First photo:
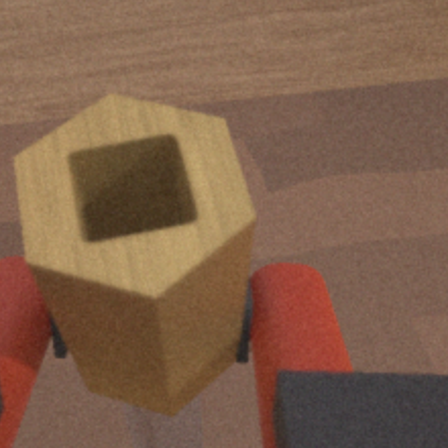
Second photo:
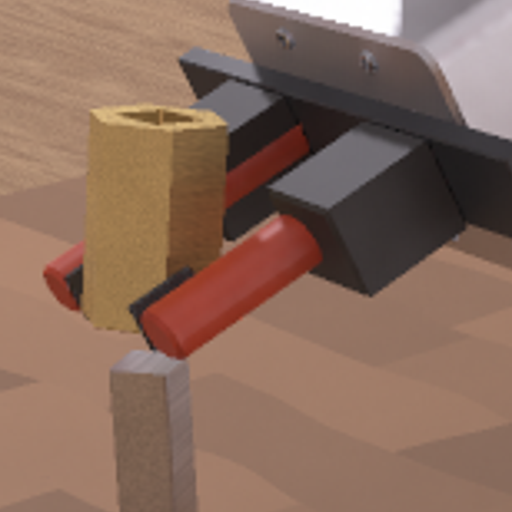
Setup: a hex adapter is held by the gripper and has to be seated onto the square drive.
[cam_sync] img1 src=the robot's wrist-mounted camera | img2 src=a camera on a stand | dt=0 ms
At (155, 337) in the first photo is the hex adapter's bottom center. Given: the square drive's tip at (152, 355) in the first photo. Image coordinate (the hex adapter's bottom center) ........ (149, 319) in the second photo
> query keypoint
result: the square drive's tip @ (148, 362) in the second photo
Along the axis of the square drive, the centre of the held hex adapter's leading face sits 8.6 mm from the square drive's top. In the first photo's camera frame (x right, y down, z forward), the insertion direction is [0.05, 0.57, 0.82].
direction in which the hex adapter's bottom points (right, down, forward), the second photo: [-0.07, 0.97, 0.25]
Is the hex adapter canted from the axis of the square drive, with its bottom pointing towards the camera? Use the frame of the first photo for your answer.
no
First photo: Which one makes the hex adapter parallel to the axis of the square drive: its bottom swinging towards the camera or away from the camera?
towards
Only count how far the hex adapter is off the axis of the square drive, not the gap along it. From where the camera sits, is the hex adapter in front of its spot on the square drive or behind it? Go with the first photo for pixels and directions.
in front
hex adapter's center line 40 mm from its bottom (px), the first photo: (132, 195)
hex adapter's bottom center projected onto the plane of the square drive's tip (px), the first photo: (159, 362)
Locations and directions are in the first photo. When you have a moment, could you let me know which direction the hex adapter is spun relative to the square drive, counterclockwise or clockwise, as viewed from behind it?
Clockwise
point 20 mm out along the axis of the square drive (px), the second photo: (142, 269)
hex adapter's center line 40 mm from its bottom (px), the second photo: (158, 126)
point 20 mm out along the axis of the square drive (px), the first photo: (141, 291)
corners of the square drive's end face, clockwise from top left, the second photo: (107, 370), (132, 350), (189, 354), (165, 375)
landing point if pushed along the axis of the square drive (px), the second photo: (151, 359)
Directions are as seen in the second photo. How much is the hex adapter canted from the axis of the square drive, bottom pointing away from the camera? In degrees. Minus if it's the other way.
-5
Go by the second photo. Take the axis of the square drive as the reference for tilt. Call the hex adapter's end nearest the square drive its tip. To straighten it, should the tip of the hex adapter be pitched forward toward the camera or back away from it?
The tip should be pitched back away from the camera.
